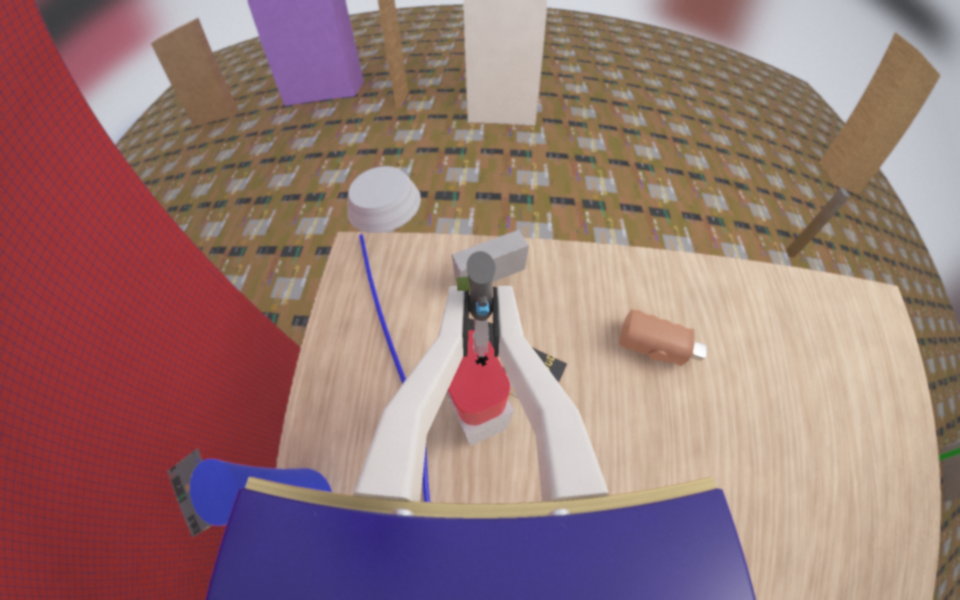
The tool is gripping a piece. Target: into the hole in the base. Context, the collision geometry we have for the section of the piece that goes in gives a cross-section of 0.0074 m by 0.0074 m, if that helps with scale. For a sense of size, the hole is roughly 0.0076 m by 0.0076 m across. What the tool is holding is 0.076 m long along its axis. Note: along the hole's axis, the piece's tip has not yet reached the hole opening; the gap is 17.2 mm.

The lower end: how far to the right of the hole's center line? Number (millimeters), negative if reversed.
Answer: -0.5
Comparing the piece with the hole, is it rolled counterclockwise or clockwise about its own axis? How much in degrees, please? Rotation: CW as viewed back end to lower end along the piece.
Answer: clockwise, 20.3 deg
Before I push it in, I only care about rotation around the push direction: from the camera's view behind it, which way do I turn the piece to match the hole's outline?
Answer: Counterclockwise
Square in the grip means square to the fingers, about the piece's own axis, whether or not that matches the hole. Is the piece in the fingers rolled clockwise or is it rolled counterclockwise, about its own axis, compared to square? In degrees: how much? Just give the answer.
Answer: counterclockwise, 4.8 deg
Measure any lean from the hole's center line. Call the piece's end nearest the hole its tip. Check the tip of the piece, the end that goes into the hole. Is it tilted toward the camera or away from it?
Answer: Toward the camera
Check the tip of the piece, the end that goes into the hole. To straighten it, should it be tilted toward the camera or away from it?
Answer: Away from it
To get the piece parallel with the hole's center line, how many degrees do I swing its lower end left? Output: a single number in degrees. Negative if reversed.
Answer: -0.7
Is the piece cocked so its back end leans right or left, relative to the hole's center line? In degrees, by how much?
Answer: right, 0.7 deg
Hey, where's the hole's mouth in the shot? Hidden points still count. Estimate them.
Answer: (481, 360)
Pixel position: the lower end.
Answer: (480, 350)
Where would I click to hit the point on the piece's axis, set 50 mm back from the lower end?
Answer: (480, 304)
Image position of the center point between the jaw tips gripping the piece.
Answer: (480, 297)
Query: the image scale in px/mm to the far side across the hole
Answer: 1.6
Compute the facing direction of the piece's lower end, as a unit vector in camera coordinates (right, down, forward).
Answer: [0.00, 0.51, 0.86]
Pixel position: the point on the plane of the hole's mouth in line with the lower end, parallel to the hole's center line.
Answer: (481, 360)
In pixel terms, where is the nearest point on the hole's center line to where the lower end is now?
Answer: (481, 349)
